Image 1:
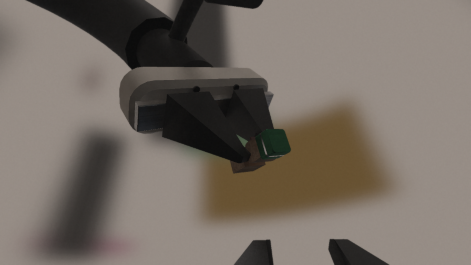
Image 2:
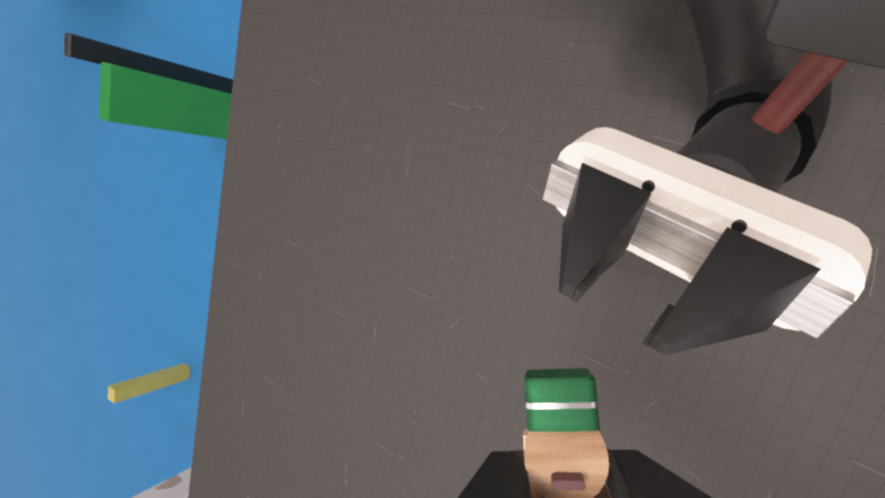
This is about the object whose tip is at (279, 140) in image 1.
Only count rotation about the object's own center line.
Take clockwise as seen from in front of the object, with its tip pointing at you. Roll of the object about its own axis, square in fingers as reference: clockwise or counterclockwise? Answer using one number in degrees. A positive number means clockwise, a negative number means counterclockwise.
9
